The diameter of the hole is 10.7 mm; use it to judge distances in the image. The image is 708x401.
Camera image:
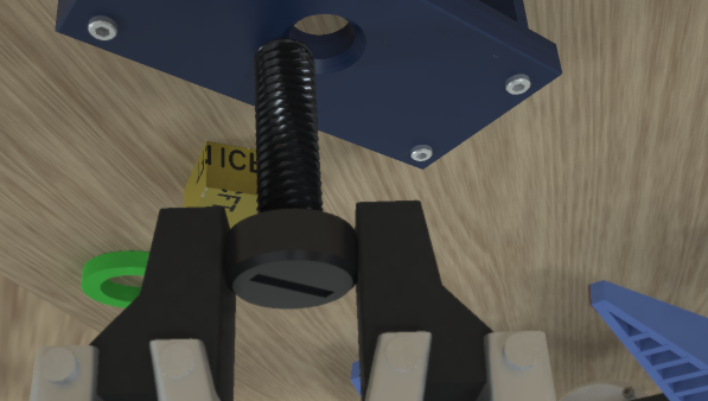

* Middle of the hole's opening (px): [322, 45]
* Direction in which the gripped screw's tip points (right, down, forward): [-0.05, -0.91, 0.41]
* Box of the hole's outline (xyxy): [289, 22, 355, 67]
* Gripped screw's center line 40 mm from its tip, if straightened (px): [292, 281]
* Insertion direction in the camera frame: [-0.05, -0.91, 0.41]
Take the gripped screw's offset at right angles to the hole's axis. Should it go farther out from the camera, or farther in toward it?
Farther in toward the camera, 2.2 mm.
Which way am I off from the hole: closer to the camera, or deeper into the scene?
Deeper into the scene.
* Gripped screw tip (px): [284, 57]
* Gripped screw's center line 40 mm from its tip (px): [292, 281]
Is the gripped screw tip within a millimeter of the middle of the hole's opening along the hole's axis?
Yes
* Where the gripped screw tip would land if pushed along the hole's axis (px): [284, 56]
